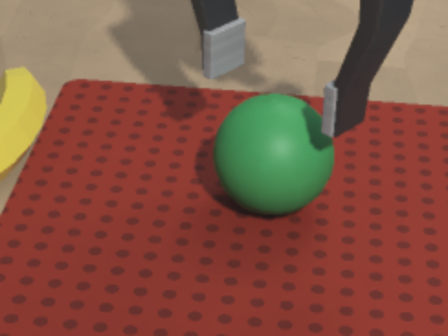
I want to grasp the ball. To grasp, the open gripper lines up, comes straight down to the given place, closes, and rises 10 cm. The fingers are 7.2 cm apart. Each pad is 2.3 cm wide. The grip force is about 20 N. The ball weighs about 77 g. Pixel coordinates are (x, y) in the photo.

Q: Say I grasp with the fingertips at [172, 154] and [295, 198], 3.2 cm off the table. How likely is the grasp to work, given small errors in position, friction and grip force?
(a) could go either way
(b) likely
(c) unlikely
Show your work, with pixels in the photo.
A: Way in: clear.
The fingers overlap it by 2.4 cm from their tips.
They only catch its edge, so the first finger pushes it aside.
Answer: c
